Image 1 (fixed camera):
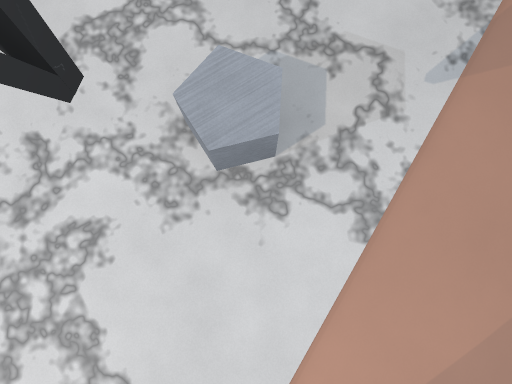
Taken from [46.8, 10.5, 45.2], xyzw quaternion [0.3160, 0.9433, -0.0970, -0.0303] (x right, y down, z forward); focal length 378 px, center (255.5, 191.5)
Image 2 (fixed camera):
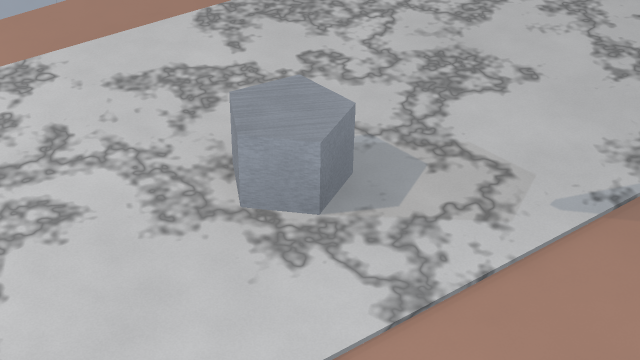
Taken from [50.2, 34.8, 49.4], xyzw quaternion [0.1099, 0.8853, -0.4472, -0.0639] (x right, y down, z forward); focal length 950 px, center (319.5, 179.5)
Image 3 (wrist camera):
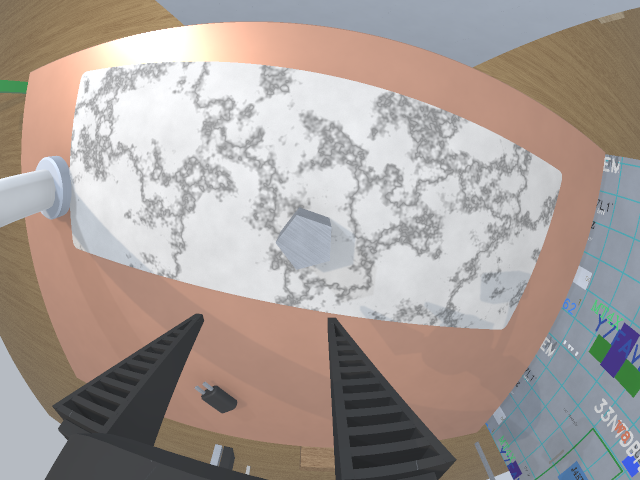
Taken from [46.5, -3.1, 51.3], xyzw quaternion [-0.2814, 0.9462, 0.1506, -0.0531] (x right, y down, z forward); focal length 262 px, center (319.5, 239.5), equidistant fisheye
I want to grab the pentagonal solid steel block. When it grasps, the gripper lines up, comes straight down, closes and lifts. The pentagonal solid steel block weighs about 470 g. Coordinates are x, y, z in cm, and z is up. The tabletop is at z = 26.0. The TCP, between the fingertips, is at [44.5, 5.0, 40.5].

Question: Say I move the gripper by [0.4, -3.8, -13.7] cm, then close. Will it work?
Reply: No

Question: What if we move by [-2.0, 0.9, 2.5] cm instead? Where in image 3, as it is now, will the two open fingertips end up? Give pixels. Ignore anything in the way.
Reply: [217, 376] and [354, 381]

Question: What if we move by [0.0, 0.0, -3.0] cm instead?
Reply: [220, 290] and [325, 291]

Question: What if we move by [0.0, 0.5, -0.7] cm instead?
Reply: [204, 316] and [321, 320]

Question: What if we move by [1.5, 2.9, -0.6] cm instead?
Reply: [171, 329] and [274, 337]
